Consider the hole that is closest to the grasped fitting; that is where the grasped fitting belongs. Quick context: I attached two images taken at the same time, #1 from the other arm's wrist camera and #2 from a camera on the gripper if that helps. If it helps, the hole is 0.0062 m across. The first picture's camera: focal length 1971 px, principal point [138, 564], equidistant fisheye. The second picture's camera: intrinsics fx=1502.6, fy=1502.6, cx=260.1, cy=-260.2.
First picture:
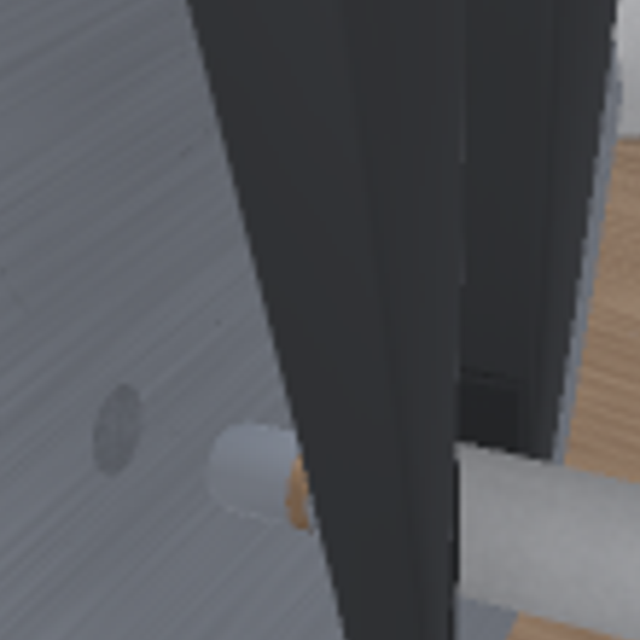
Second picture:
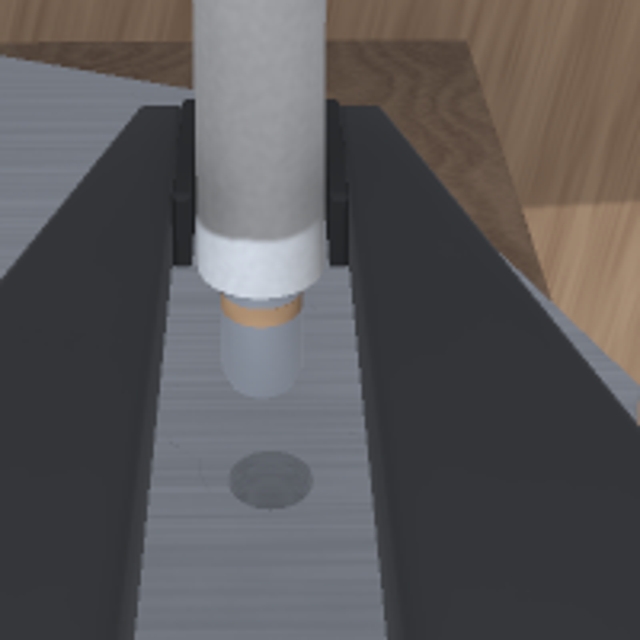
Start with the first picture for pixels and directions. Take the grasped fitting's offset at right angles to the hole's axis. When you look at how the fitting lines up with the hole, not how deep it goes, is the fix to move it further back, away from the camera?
No

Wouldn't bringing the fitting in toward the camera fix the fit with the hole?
Yes
